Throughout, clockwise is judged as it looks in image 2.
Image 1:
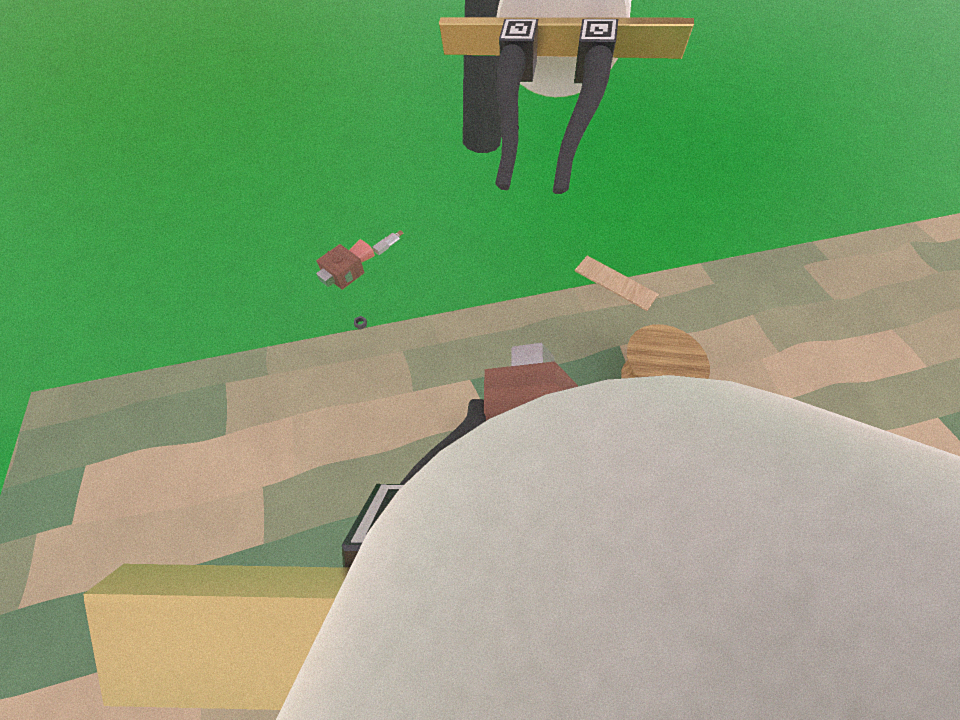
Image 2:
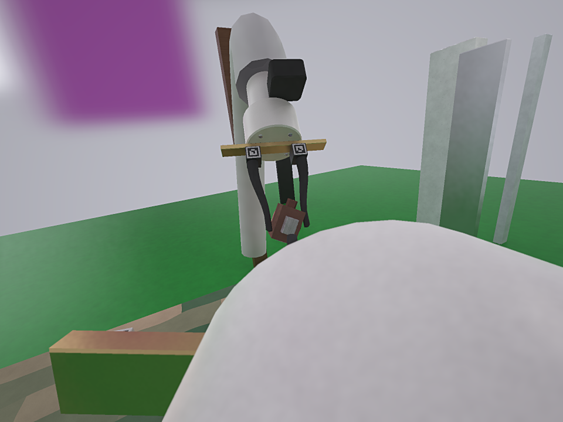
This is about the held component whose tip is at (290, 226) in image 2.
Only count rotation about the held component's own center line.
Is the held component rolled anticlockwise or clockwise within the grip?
clockwise
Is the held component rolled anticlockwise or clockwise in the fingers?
clockwise
